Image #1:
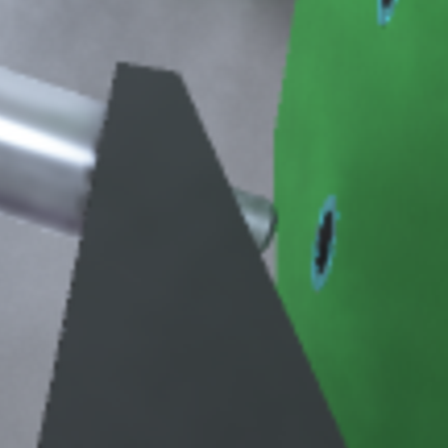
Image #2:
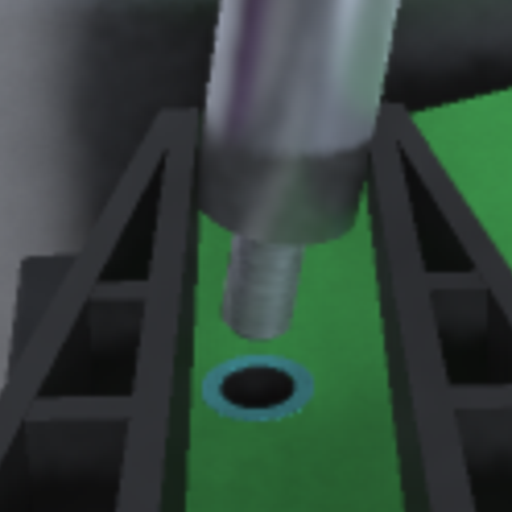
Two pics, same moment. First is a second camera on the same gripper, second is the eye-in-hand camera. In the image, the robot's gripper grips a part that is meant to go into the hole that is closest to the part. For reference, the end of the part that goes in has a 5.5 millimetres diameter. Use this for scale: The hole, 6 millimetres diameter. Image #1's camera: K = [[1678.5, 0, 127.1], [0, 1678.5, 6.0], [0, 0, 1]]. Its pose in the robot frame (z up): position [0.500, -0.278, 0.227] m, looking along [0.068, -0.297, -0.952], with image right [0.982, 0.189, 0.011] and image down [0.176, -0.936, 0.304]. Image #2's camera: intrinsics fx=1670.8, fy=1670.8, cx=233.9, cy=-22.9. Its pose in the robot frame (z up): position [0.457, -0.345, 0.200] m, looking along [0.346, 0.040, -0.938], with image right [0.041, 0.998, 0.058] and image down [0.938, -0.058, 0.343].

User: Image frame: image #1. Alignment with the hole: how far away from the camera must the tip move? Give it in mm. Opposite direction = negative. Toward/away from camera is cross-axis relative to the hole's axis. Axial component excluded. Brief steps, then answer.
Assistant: Image #1: tip at [268, 231], hole at [324, 242]
Image #2: tip at [254, 326], hole at [257, 387]
Let g be the gap along the axis, d the offset away from image #1's camera, and s the offset downward in image #1
s ≈ -0.2 mm
In image #1 it looks 5.1 mm out along the axis: 0.98 g + 0.2 d = 5.1
In image #2 it looks -0.1 mm across the axis (right is positive): -0.45 d - 0.89 s = -0.1
Solving: g = 5.1 mm, d = 0.6 mm
=> -0.6
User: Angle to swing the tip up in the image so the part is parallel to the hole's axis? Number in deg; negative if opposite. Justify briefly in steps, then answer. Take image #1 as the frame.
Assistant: Tip at [268, 231]
20 mm back along its center line: [61, 161]
If it were straight, that would be at [51, 194]
The difference has a component of 33.4 px up in the image
At about 11.26 px/mm, that's 33.4 / 11.26 = 3.0 mm
Its back end leans asin(3.0 / 20) = 9° that way, so its tip points down in the image
=> 9
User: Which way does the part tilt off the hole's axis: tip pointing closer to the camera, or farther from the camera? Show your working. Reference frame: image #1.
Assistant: If it were straight, the part would be seen about 80° from end-on
It's seen about 74° from end-on
Its back end leans 80 - 74 = 6° closer to the camera, so its tip points farther from the camera
=> farther
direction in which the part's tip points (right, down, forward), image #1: [0.93, 0.33, 0.15]
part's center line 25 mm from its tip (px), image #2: [304, 31]
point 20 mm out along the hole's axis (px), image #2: [248, 155]
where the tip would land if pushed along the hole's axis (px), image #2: [256, 383]
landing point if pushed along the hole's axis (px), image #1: [323, 240]
